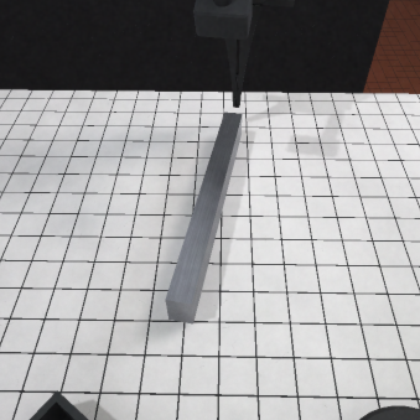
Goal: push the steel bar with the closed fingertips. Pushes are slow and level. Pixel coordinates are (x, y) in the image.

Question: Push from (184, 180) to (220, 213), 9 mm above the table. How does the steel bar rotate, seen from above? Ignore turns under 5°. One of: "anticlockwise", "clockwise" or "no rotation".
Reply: no rotation
